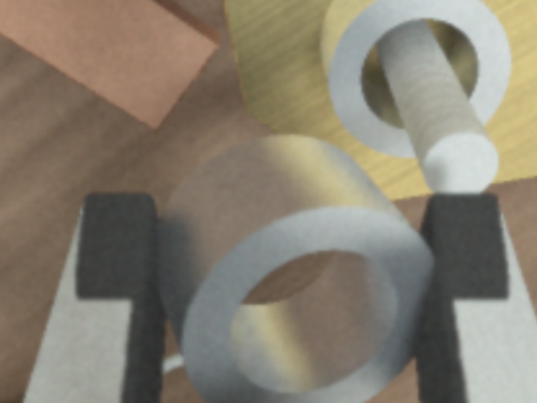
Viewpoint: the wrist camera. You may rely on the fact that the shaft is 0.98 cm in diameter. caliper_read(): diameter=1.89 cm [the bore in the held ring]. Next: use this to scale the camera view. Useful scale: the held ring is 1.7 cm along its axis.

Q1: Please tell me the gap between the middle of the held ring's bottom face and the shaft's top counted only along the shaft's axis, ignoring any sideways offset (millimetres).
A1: 9.6
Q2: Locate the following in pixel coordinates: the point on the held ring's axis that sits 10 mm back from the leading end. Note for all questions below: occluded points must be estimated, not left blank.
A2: x=294, y=288
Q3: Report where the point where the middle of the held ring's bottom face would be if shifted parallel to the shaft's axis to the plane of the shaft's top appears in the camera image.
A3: x=266, y=202
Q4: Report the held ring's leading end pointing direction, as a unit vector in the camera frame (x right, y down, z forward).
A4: [-0.30, -0.52, 0.80]
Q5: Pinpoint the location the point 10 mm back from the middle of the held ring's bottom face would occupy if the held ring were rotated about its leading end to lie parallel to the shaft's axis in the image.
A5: x=270, y=290
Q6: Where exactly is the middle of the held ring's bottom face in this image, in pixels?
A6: x=268, y=242
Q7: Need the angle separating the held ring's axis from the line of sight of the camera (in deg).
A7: 37
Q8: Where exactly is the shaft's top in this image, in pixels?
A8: x=460, y=166
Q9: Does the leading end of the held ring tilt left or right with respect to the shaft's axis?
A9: left
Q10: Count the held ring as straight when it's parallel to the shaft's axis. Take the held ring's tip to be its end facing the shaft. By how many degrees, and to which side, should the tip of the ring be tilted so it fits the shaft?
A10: 15° to the right
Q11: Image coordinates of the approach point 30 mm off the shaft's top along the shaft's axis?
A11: x=525, y=308
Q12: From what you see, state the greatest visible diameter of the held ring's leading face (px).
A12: 237
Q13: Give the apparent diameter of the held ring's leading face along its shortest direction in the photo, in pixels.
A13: 189
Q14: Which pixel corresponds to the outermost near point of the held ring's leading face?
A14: x=237, y=143
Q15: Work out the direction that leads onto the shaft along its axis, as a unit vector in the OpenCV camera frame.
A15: [-0.03, -0.55, 0.83]
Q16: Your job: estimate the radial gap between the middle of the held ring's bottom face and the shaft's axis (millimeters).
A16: 25.7
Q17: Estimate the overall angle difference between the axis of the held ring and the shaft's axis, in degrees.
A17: 16
